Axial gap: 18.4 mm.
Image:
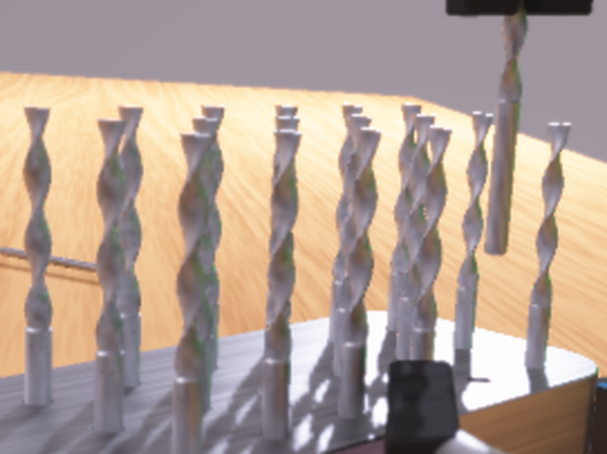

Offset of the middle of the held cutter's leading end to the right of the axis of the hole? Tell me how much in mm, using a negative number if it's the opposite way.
+0.6
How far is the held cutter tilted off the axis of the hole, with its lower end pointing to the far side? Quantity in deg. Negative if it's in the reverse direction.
+4
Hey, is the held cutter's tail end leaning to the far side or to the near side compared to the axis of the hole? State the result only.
near side
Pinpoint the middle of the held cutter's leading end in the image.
(495, 253)
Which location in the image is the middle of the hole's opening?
(479, 380)
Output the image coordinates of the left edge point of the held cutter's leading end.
(483, 252)
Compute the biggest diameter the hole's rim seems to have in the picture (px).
25
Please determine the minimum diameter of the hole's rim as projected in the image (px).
7
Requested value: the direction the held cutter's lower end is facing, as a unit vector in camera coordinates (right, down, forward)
[-0.07, 0.94, 0.34]
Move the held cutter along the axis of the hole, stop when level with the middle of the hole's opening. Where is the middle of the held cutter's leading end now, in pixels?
(484, 375)
